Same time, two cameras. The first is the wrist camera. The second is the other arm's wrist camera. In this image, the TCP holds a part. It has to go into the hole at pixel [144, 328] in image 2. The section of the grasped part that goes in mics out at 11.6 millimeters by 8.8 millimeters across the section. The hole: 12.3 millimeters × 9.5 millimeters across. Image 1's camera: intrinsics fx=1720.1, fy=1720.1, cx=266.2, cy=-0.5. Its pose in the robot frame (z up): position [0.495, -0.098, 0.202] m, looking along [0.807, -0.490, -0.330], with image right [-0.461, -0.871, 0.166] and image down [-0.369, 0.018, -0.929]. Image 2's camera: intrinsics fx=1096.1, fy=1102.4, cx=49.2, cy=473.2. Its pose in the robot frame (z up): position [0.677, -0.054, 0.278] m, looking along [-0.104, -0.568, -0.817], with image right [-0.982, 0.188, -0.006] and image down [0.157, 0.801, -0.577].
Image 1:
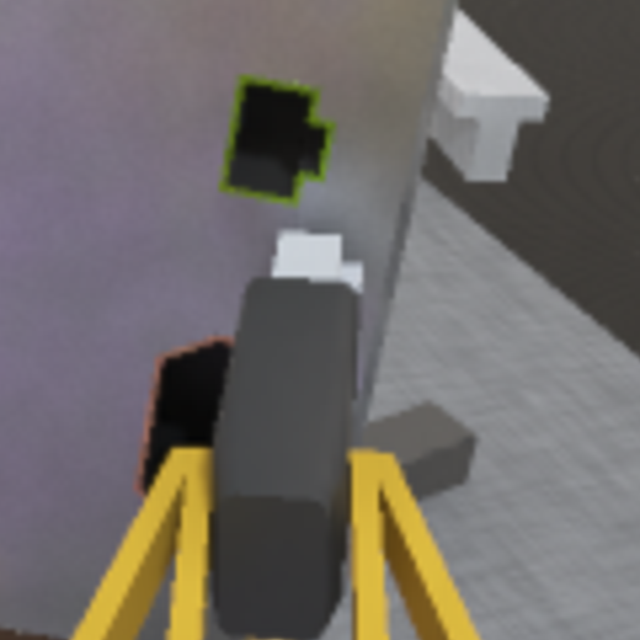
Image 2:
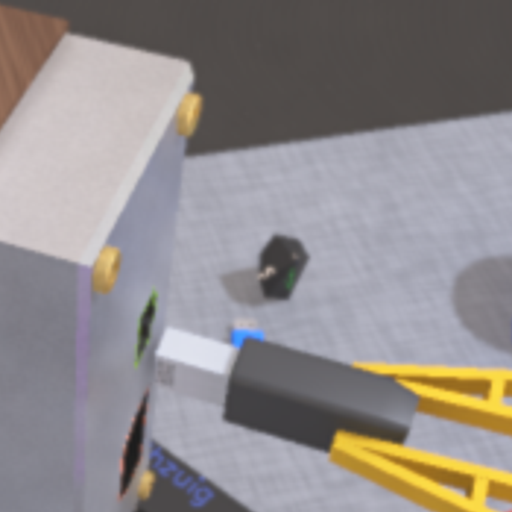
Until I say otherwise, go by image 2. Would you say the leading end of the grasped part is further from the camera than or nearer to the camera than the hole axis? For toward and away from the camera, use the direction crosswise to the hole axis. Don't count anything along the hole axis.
Further
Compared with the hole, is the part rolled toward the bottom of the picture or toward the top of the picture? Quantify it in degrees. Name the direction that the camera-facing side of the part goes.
Down, 9 degrees
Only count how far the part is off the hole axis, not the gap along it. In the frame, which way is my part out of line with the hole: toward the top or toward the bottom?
bottom
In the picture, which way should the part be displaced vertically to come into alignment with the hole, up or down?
Up
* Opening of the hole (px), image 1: (269, 140)
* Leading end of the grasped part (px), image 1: (309, 281)
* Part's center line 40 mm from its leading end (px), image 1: (280, 504)
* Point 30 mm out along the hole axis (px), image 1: (240, 274)
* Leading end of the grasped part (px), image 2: (160, 357)
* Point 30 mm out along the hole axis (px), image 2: (304, 375)
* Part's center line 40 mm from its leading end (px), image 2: (360, 416)
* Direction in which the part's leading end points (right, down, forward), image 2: [-0.93, -0.30, 0.22]
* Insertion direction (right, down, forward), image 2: [-0.93, -0.30, 0.22]
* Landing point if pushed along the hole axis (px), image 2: (151, 354)
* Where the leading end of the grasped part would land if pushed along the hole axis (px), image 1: (310, 273)
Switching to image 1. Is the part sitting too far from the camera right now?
Yes
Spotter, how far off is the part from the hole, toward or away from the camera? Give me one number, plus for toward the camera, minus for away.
-14.6 mm
